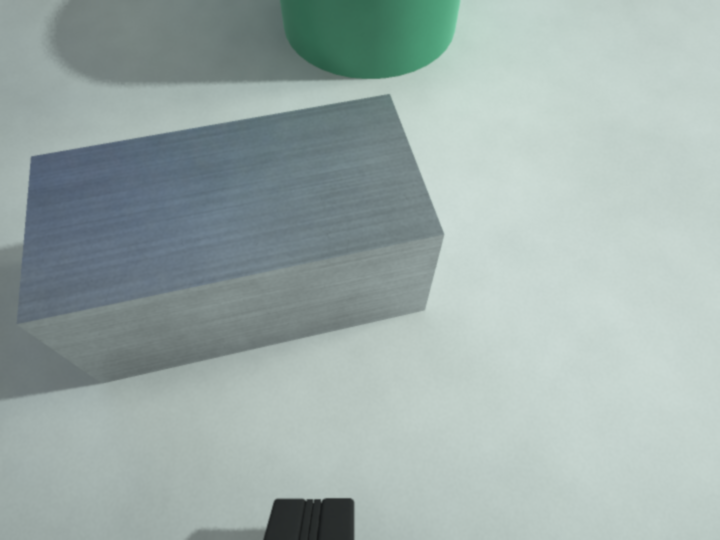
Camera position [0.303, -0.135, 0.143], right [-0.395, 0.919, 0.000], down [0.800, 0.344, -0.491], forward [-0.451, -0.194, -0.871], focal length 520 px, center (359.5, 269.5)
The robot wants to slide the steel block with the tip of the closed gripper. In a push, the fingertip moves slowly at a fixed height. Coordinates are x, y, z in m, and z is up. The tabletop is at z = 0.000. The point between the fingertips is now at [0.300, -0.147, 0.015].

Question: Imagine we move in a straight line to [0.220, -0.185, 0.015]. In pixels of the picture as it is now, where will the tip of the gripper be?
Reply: [315, 201]

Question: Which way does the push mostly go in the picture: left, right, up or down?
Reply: up

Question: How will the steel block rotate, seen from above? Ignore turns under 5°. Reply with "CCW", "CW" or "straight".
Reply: CCW
